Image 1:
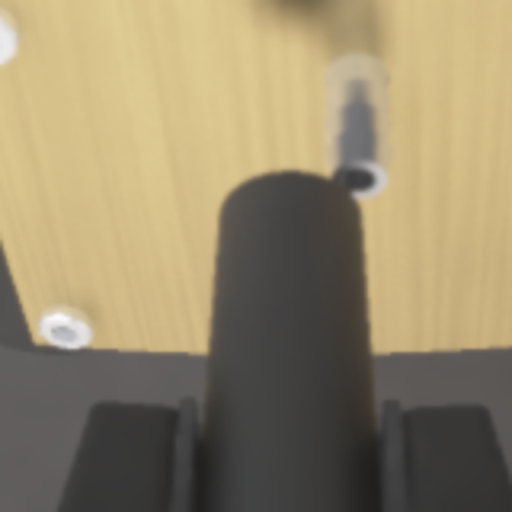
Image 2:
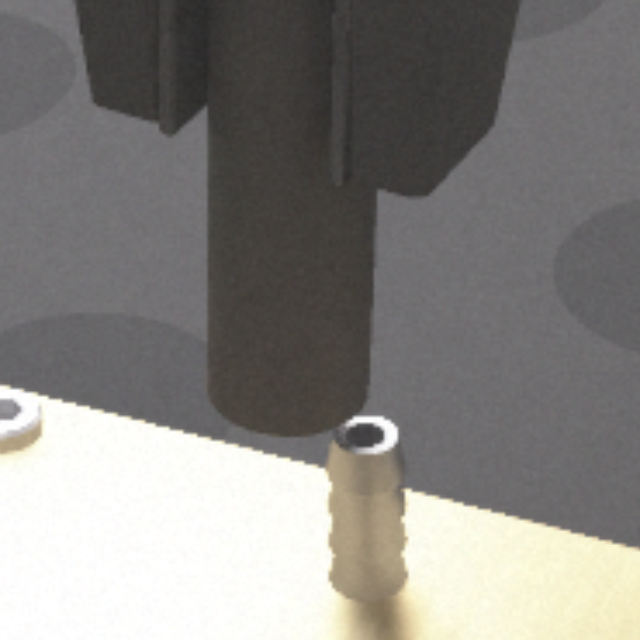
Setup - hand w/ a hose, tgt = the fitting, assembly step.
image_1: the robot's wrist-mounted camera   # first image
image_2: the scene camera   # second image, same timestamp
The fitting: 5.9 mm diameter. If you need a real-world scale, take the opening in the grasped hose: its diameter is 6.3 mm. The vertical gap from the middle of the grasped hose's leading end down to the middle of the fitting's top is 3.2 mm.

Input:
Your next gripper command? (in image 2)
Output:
Tilt the hose's tail end 2.8° left, pivoting on its leading end. Shift the hose 5.5 mm right and 1.2 mm closer to the camera. Then guide it straight on.
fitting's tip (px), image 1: (358, 180)
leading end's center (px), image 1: (290, 218)
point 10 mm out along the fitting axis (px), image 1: (359, 270)
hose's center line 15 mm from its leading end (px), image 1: (290, 359)
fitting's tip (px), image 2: (365, 435)
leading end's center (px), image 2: (287, 391)
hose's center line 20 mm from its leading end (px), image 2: (293, 154)
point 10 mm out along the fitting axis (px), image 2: (363, 323)
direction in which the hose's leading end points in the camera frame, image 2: [-0.02, 0.81, 0.59]
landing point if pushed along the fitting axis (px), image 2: (288, 426)
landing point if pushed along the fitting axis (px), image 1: (292, 191)
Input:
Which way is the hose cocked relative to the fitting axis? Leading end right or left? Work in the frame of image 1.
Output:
left
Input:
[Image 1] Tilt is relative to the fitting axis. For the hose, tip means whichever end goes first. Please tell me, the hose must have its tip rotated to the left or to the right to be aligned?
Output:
To the right.
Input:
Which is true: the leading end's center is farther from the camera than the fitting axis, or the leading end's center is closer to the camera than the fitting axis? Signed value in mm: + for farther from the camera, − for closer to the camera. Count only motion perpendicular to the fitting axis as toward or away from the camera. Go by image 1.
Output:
1.5
